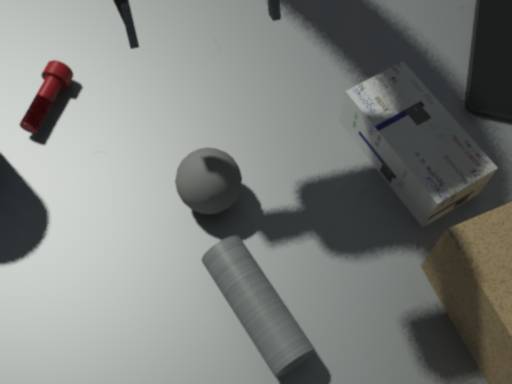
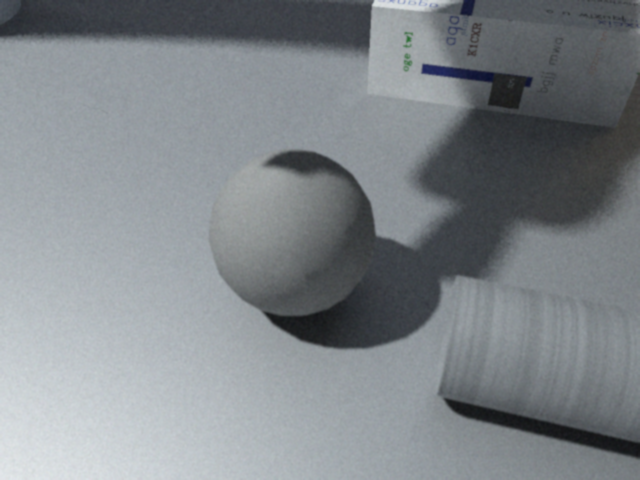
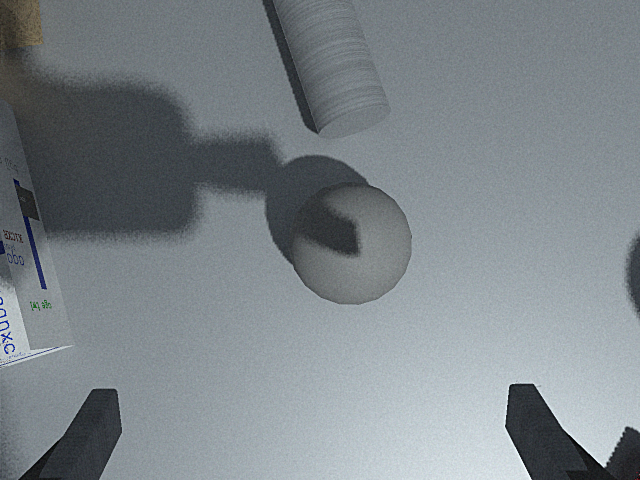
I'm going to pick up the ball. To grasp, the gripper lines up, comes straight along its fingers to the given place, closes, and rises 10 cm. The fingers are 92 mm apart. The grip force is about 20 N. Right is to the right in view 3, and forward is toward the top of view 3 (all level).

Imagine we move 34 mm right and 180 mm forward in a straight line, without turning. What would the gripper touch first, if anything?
Nothing
